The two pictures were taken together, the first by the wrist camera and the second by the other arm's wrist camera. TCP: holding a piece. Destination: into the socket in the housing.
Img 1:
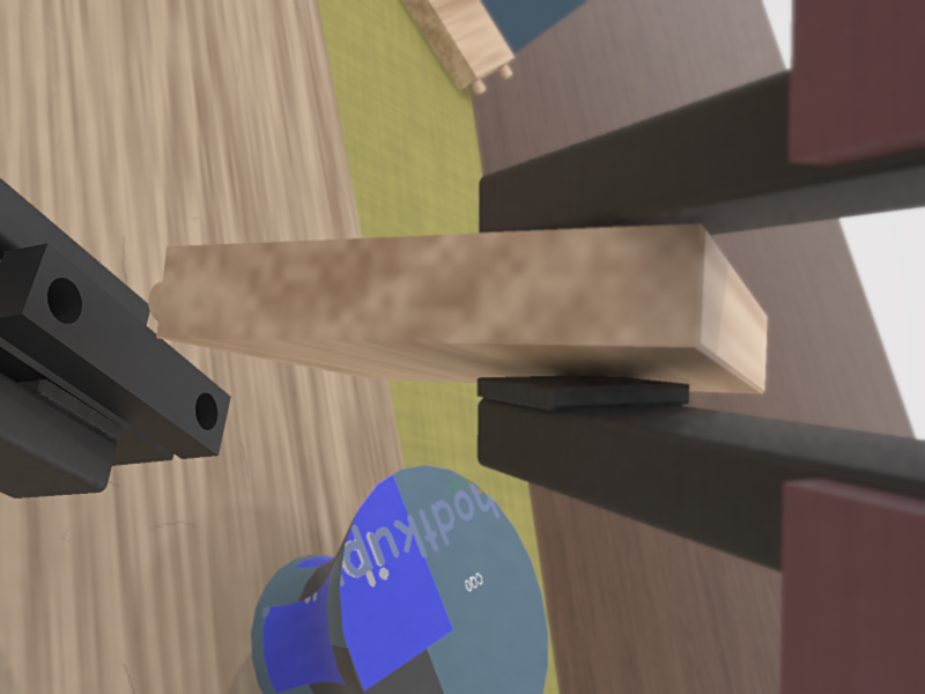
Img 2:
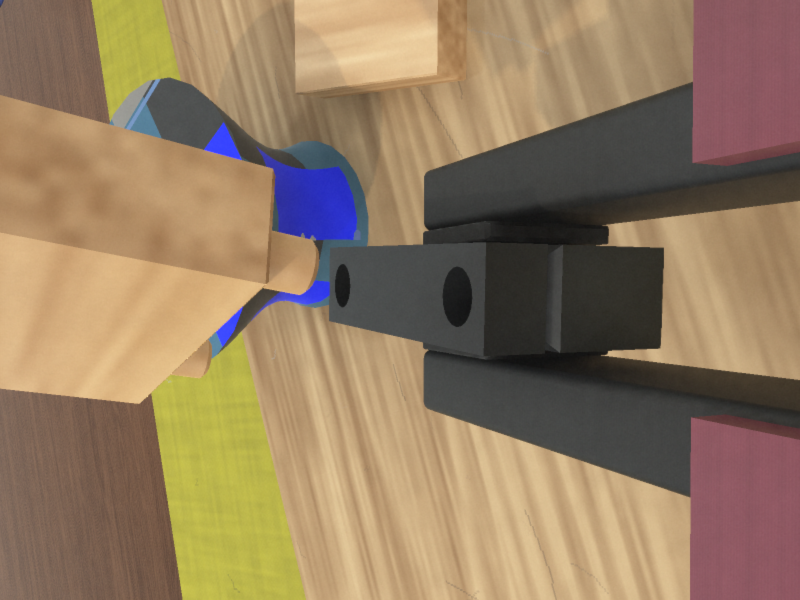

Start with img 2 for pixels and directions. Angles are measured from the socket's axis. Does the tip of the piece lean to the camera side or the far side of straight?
It leans to the far side, by 3°.
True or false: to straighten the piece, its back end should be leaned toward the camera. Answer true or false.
false
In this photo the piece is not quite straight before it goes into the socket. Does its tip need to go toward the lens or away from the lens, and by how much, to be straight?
Toward the lens, 3°
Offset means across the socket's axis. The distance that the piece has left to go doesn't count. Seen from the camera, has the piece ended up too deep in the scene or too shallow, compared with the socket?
Too shallow
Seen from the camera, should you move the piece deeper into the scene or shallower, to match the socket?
Deeper
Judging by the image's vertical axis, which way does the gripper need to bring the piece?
Up
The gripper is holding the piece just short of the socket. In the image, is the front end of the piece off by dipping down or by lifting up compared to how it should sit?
down
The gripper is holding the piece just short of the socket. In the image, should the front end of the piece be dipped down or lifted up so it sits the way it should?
up
